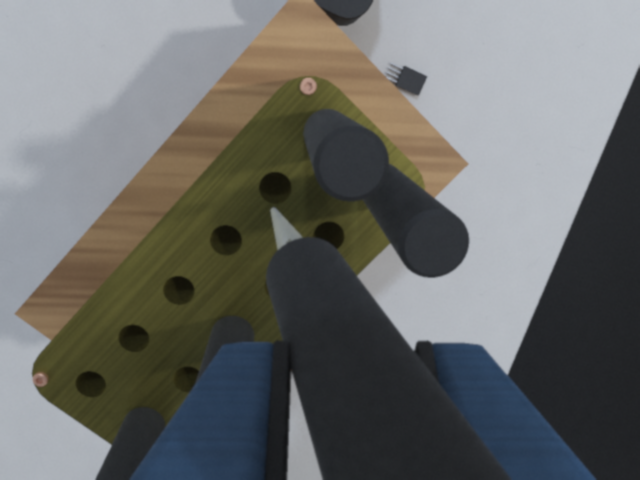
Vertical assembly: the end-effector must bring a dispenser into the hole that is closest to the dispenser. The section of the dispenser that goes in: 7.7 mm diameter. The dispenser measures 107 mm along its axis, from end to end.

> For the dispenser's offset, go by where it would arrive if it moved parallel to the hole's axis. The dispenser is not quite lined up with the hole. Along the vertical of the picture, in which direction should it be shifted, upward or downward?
Upward

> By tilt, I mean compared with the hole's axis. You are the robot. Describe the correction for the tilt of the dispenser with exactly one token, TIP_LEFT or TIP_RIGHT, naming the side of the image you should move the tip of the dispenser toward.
TIP_RIGHT

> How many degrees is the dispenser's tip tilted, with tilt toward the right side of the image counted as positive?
-8°
